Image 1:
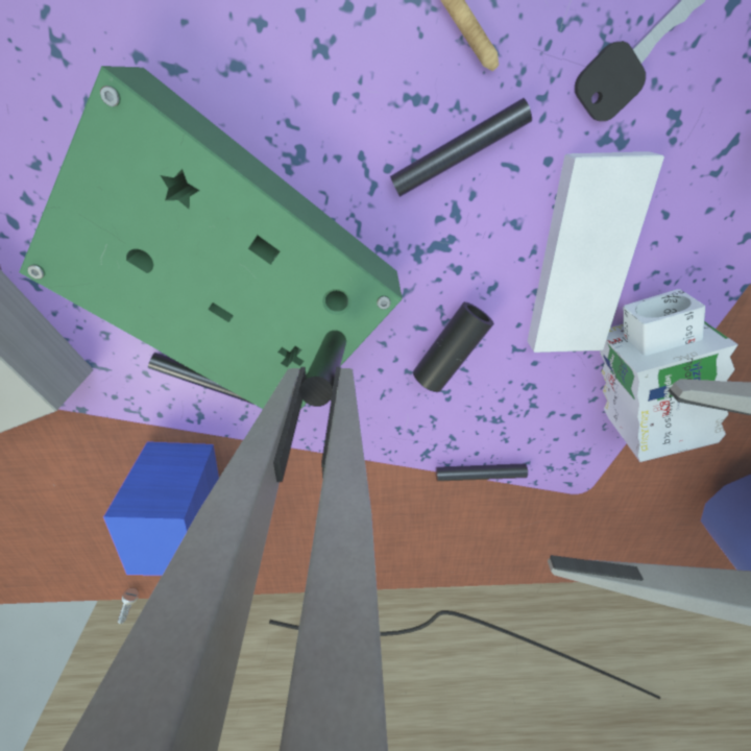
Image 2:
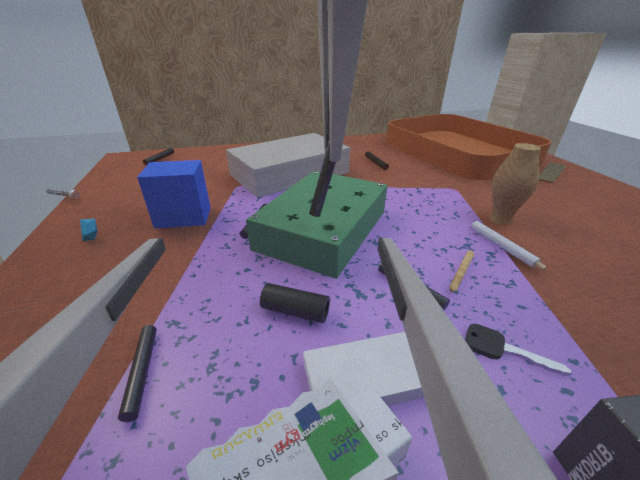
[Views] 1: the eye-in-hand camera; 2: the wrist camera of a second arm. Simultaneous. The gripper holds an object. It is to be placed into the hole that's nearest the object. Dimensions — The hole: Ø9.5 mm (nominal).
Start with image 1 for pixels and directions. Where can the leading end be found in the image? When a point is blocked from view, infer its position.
(335, 341)
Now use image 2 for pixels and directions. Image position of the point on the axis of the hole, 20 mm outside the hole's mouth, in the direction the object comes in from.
(329, 204)
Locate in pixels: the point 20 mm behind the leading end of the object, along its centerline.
(321, 190)
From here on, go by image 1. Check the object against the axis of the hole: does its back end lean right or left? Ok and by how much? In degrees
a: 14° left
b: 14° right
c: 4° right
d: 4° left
d
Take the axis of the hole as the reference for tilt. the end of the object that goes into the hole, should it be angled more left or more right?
left
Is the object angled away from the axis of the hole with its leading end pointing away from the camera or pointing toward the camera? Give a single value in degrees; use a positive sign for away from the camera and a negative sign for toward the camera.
15
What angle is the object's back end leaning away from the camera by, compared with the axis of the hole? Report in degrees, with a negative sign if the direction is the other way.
-15
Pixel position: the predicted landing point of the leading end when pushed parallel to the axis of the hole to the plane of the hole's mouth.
(336, 326)
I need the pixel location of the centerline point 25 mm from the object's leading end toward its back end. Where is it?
(328, 359)
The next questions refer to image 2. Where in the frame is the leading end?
(314, 214)
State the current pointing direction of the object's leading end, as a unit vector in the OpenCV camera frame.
[-0.25, 0.85, 0.47]
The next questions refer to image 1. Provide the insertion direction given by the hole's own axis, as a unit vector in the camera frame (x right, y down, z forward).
[-0.03, -0.56, 0.83]
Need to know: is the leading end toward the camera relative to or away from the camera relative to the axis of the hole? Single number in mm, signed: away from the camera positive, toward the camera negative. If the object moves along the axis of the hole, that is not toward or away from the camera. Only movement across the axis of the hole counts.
11
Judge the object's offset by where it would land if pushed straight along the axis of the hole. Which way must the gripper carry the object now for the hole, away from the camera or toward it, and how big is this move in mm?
Toward the camera, 11 mm.
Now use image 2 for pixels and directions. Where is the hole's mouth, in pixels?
(328, 226)
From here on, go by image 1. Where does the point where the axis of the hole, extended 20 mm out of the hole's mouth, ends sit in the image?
(334, 325)
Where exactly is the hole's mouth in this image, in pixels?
(336, 302)
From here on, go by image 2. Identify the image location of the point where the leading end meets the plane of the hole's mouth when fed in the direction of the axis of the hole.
(314, 227)
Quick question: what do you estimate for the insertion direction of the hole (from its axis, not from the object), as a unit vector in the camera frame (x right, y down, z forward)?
[0.01, 0.83, 0.56]
